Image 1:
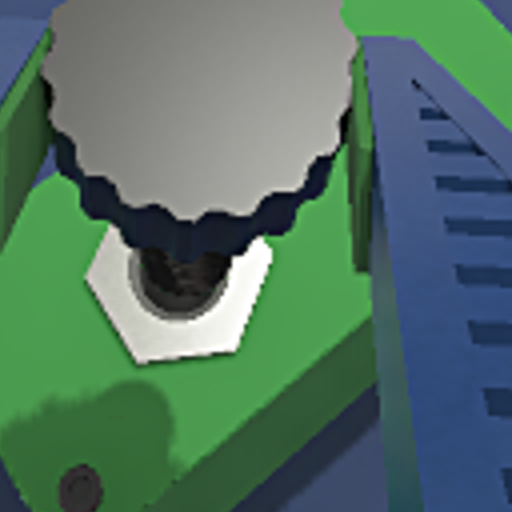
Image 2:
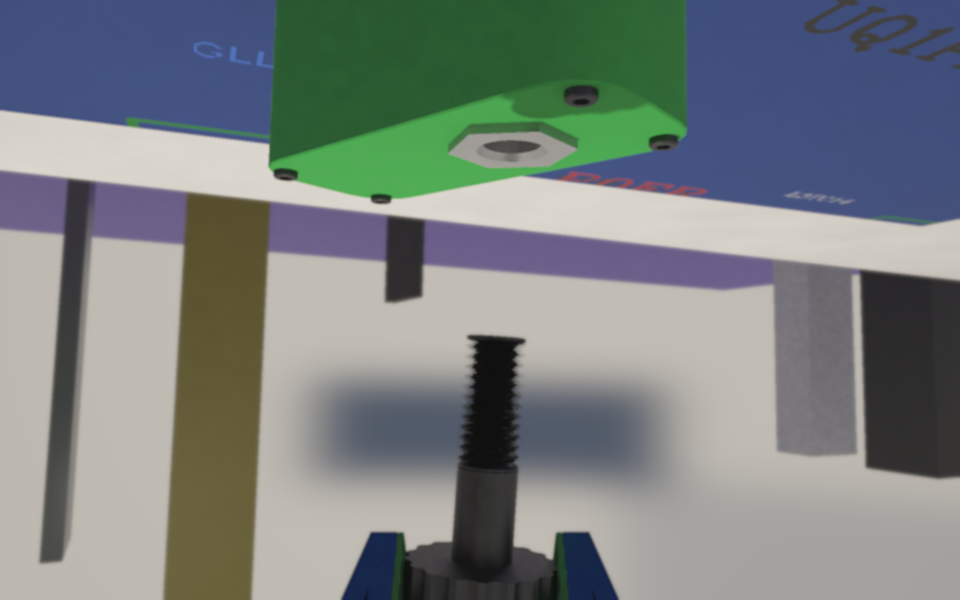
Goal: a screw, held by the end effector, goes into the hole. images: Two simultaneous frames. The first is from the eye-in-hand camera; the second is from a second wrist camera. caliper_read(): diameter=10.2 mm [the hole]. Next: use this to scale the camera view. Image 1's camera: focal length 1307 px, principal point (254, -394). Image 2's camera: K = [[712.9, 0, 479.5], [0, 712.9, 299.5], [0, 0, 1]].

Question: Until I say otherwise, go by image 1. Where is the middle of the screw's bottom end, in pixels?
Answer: (186, 247)

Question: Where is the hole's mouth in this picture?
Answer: (179, 265)

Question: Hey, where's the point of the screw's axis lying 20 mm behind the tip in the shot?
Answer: (192, 172)

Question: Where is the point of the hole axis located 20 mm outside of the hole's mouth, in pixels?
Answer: (174, 207)

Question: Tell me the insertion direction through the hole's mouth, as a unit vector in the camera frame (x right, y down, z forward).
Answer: [-0.02, 0.69, 0.73]

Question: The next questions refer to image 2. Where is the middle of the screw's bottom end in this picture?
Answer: (496, 336)

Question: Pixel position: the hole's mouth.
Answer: (511, 151)

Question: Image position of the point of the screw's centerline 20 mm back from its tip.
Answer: (488, 463)

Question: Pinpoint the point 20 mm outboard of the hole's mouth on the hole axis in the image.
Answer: (510, 264)

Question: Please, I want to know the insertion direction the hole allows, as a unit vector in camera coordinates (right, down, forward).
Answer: [0.02, -1.00, 0.09]

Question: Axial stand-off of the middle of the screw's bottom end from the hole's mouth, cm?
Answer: 3.3 cm

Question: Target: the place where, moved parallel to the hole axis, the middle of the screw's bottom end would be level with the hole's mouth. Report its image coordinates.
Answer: (500, 136)

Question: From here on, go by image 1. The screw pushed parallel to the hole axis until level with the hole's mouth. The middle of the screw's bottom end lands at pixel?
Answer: (192, 339)

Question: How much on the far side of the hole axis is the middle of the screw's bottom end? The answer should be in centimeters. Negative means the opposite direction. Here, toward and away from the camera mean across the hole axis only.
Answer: -0.8

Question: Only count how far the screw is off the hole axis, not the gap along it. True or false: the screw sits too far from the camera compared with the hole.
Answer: False

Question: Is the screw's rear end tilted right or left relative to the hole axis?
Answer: right

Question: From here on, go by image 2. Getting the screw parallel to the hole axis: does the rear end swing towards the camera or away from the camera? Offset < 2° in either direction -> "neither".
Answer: neither
